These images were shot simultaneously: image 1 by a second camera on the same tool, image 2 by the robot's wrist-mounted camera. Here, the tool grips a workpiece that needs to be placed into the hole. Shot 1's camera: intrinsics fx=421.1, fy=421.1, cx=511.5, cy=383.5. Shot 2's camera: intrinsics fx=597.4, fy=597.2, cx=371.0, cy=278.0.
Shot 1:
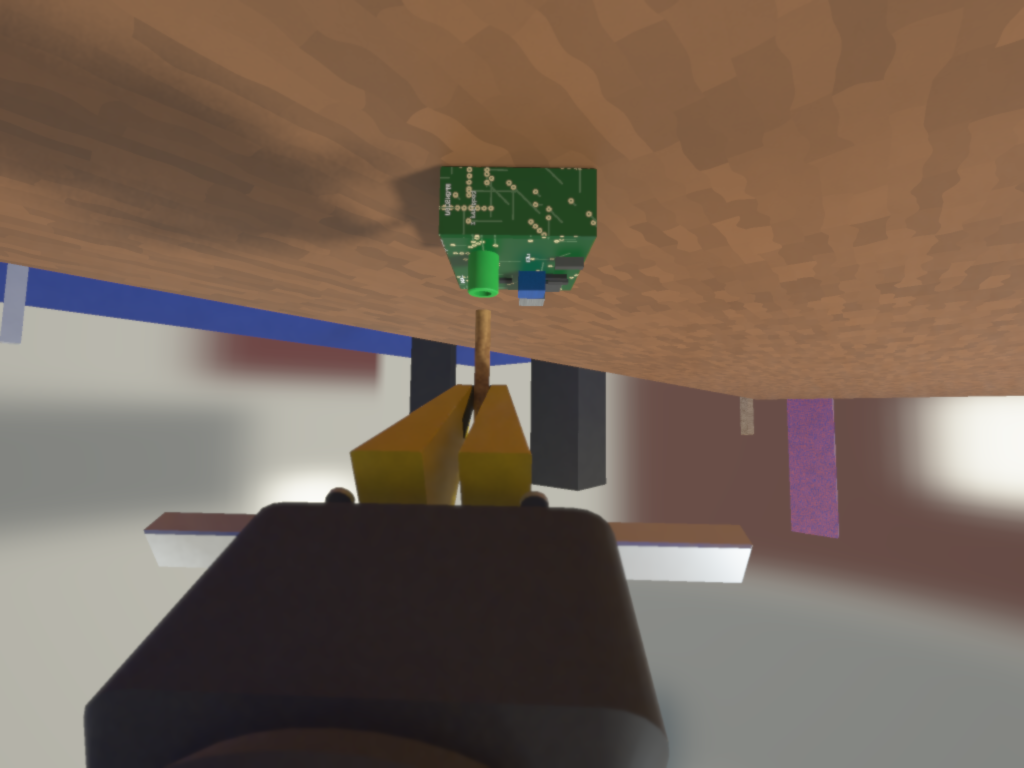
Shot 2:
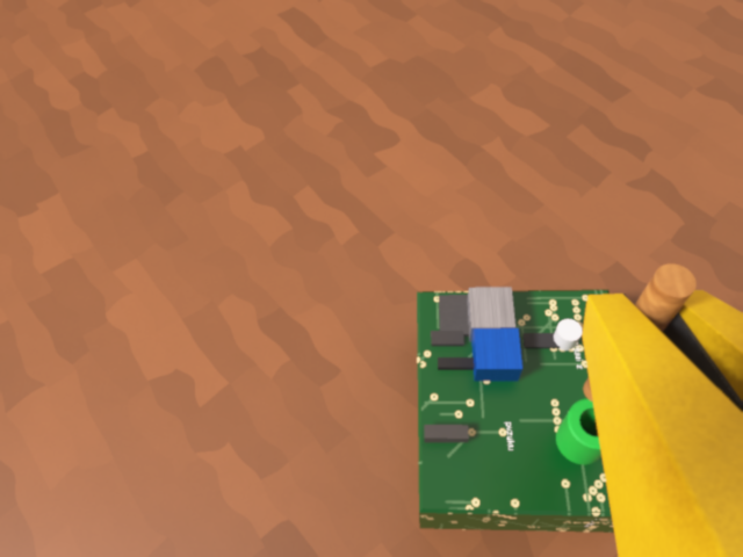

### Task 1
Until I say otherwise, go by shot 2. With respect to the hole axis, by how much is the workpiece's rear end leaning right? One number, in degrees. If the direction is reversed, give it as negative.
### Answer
0
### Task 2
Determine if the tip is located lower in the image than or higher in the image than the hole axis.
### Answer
higher
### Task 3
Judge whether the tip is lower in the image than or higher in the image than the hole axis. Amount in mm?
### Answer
higher, 4.8 mm
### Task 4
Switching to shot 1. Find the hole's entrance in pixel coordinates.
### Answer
(482, 293)
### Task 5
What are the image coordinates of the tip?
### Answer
(483, 311)
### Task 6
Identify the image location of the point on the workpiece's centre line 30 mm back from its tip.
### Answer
(481, 398)
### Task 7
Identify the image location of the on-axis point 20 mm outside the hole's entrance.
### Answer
(481, 353)
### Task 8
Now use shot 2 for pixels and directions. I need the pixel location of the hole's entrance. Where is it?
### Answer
(594, 422)
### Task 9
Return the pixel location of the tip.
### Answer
(597, 390)
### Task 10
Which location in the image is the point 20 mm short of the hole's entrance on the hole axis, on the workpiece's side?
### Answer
(623, 385)
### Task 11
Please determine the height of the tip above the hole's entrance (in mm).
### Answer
4.7 mm
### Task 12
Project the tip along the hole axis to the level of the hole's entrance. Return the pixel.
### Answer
(591, 398)
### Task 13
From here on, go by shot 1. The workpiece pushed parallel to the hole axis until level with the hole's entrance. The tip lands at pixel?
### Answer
(483, 297)
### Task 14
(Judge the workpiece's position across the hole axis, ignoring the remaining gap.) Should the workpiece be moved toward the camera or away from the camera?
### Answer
toward the camera
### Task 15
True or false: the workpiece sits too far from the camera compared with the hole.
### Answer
True
